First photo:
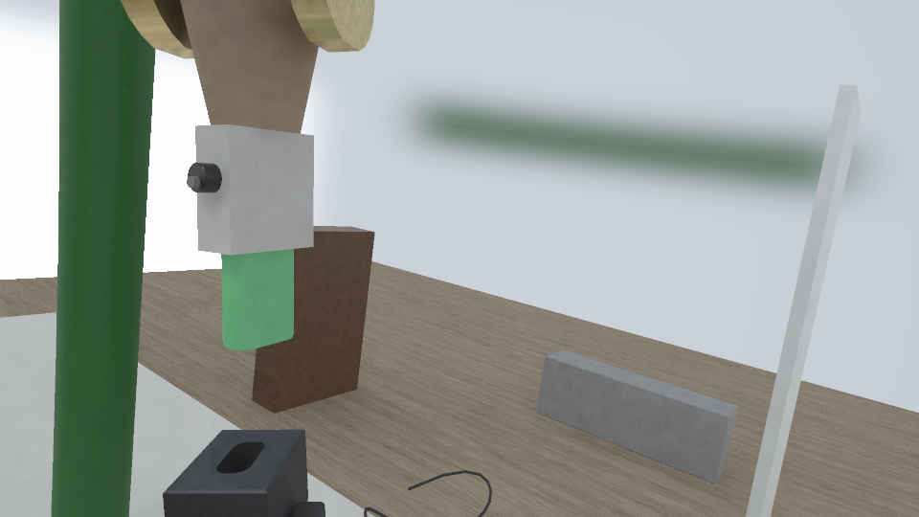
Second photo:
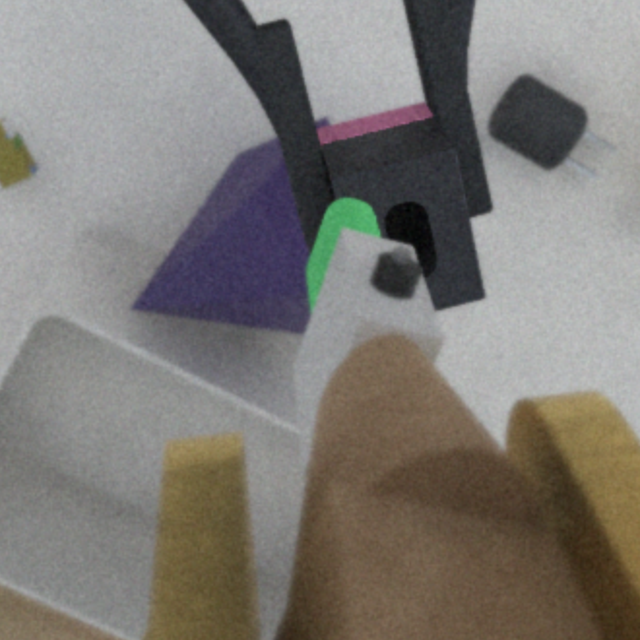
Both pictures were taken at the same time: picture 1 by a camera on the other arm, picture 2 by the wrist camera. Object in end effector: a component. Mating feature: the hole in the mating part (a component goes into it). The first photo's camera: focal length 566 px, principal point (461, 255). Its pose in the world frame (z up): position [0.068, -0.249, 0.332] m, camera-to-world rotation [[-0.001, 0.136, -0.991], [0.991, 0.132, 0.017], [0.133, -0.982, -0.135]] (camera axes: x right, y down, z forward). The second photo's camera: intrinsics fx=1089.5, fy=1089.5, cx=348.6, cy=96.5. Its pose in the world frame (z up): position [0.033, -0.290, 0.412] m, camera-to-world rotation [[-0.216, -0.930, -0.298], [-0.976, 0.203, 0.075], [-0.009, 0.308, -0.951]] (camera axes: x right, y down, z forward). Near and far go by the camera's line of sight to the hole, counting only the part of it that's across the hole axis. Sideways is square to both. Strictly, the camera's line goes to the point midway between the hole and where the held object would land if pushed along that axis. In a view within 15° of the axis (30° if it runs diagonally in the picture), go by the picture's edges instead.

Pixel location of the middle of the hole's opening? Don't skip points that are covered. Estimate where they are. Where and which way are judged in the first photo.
(241, 456)
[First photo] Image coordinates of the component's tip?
(259, 341)
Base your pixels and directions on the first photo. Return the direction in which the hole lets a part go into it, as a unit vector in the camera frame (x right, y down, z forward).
[0.00, 0.99, 0.15]
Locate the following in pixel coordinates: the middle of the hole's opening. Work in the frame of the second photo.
(411, 241)
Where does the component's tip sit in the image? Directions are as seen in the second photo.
(340, 243)
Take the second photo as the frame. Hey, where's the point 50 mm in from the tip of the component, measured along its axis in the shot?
(402, 563)
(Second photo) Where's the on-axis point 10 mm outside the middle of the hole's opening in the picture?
(424, 272)
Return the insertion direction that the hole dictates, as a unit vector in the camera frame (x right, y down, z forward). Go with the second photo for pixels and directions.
[-0.12, -0.27, 0.96]
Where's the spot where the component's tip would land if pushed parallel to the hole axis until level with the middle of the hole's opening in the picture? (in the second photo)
(317, 164)
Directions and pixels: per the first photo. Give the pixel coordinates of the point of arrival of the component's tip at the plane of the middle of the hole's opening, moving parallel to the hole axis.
(268, 500)
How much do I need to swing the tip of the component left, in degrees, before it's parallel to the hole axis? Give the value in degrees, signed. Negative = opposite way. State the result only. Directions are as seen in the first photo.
-2
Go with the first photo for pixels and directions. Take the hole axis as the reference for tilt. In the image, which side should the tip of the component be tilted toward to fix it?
Right
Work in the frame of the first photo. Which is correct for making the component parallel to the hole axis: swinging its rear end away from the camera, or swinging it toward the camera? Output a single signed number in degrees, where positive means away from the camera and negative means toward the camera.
-1
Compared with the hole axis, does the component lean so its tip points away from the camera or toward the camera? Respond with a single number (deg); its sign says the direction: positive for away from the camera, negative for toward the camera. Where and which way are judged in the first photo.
-1
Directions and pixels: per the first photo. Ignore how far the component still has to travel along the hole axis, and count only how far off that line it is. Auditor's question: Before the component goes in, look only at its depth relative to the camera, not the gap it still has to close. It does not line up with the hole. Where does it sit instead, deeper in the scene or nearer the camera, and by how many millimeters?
Nearer the camera, 17.1 mm
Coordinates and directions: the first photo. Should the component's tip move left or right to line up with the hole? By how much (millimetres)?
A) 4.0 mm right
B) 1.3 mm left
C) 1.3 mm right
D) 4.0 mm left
D
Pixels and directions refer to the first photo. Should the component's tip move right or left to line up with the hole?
left
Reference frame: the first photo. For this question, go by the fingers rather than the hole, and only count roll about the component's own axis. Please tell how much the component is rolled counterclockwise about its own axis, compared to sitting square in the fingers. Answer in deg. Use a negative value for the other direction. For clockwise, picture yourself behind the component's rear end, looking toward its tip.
-21
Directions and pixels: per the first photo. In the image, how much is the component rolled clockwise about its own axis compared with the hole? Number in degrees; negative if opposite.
31
